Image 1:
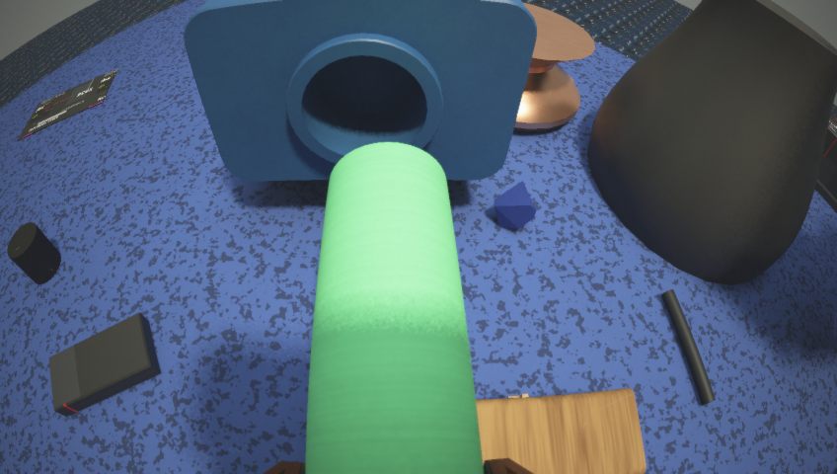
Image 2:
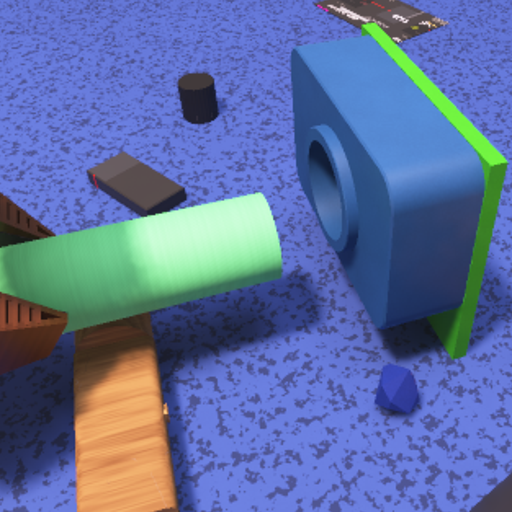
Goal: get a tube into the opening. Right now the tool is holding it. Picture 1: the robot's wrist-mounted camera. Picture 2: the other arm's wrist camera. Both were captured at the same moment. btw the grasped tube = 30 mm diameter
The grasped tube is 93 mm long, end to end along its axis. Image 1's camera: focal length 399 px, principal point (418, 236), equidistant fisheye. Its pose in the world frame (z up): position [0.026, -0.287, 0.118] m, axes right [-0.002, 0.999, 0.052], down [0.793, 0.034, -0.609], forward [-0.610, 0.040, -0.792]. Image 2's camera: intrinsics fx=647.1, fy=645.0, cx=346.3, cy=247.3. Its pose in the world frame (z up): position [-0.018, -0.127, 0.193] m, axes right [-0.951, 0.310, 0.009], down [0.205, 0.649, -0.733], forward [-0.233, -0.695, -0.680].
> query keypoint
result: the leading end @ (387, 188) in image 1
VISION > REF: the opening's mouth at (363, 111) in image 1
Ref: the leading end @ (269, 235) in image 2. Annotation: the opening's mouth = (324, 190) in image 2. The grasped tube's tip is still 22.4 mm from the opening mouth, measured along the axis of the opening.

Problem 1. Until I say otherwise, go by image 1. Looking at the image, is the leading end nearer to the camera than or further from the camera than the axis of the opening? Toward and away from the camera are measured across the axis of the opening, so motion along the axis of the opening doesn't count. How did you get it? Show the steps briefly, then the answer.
Image 1: leading end at (387, 188), opening at (363, 111)
Image 2: leading end at (269, 235), opening at (324, 190)
Let g be the gap along the axis, d the offset away from image 1's camera, and s the offset to the right in image 1
s ≈ 7.6 mm
In image 1 it looks 18.8 mm out along the axis: 0.57 g + 0.82 d - 0.05 s = 18.8
In image 2 it looks 21.7 mm out along the axis: 0.97 g + 0.17 d - 0.18 s = 21.7
Solving: g = 22.4 mm, d = 7.8 mm
So: further
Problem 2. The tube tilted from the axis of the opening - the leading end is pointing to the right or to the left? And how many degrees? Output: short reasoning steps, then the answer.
Leading end at (387, 188)
50 mm back along its center line: (391, 384)
If it were straight, that would be at (387, 385)
The difference has a component of 3.4 px to the right
At about 5.41 px/mm, that's 3.4 / 5.41 = 0.6 mm
Its rear end leans asin(0.6 / 50) = 1° that way, so its leading end points to the left
So: left, 1 deg
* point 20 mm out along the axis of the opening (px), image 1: (359, 157)
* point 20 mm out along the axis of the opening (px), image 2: (268, 203)
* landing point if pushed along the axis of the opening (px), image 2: (331, 221)
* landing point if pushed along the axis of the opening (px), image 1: (388, 134)
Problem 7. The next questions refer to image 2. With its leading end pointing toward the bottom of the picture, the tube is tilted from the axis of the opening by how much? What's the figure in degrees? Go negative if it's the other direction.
0
